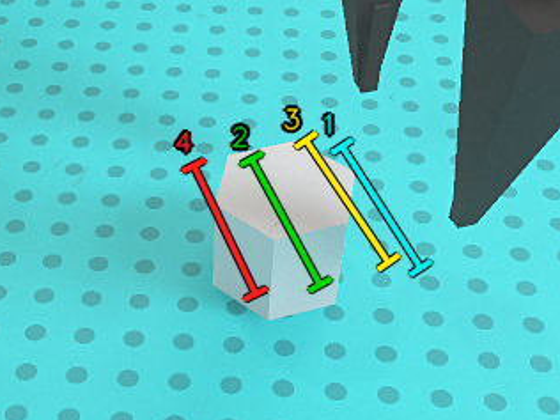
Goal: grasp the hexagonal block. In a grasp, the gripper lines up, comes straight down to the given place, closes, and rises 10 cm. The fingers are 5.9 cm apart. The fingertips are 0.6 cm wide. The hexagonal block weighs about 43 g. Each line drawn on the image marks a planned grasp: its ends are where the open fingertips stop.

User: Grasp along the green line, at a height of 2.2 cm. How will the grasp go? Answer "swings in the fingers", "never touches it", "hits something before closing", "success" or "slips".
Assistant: success
